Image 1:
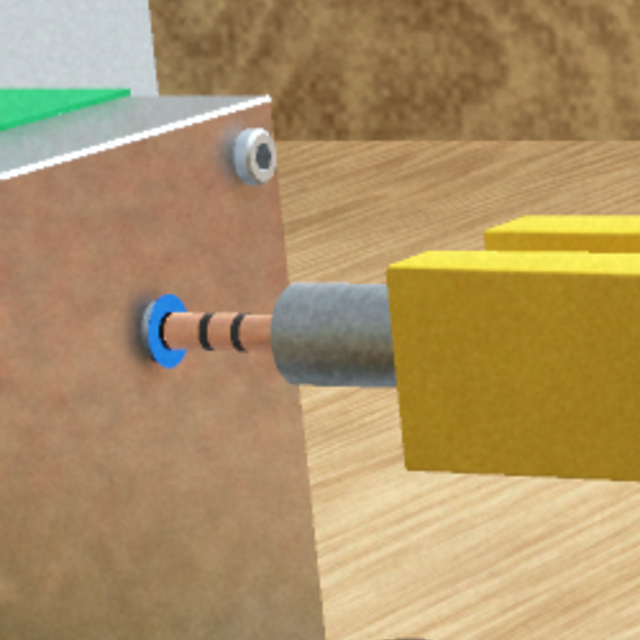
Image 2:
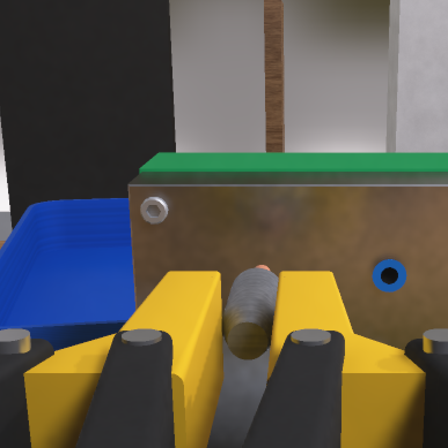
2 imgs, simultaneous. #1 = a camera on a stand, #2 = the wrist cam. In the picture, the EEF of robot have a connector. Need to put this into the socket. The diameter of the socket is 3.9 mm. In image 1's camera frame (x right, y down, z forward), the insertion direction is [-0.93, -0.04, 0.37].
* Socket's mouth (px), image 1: (169, 331)
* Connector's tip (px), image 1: (170, 331)
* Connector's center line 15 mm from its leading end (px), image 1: (307, 334)
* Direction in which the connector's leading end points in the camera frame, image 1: [-0.93, -0.04, 0.37]
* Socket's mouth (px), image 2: (389, 275)
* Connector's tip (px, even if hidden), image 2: (261, 272)
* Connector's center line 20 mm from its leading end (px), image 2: (255, 303)
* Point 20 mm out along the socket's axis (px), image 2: (398, 303)
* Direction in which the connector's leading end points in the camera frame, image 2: [0.00, -0.31, 0.95]
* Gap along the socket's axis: 18.0 mm
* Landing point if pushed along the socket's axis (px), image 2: (266, 250)
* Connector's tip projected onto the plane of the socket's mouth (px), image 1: (9, 327)
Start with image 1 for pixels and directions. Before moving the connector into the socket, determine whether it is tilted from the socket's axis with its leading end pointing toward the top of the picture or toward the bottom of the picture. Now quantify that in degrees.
0°
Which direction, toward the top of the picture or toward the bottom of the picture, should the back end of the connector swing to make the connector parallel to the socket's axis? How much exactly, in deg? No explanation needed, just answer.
0°
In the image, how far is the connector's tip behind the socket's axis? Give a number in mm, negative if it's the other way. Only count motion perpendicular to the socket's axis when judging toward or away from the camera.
-27.3
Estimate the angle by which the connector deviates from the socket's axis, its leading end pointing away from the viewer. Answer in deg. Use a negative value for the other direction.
0
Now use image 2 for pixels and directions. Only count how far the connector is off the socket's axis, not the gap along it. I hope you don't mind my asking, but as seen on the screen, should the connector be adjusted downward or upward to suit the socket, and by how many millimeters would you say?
Downward, 5.6 mm
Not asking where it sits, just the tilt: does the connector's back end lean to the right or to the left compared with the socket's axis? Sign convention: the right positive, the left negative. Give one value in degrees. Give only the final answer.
0
